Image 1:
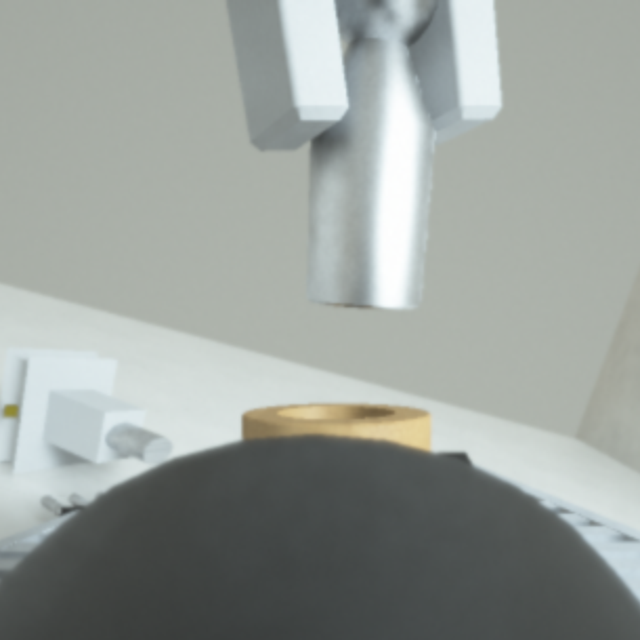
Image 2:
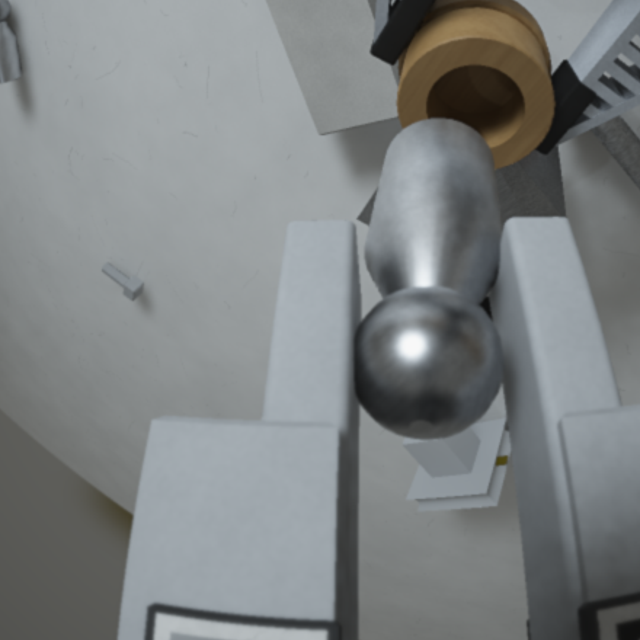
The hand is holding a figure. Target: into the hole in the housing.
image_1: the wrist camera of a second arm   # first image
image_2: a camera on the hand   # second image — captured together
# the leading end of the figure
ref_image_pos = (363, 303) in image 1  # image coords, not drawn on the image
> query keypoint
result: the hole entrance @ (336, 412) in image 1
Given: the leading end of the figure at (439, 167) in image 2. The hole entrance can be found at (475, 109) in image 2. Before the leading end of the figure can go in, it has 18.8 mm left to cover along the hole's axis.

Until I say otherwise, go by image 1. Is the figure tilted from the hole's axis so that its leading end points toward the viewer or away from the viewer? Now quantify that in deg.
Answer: Away, 7.4°
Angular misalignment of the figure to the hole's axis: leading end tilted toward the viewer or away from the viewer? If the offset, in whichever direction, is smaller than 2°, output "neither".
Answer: Away
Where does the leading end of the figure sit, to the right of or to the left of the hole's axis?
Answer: Right
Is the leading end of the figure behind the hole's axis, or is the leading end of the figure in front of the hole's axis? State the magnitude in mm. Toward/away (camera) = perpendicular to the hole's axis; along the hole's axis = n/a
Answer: Behind, 5.0 mm
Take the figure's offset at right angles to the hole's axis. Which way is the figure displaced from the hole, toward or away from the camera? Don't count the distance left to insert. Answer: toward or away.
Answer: away
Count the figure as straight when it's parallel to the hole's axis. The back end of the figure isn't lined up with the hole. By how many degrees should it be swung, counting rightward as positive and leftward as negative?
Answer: -2.9°
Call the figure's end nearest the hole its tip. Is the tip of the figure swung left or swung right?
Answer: It's swung left.
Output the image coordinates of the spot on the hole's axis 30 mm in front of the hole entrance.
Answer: (335, 231)
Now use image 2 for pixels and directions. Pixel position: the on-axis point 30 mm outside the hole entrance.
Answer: (475, 201)
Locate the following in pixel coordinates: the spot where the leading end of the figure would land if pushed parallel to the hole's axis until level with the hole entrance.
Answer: (443, 114)
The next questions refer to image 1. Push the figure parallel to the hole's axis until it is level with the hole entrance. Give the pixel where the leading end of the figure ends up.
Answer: (363, 409)
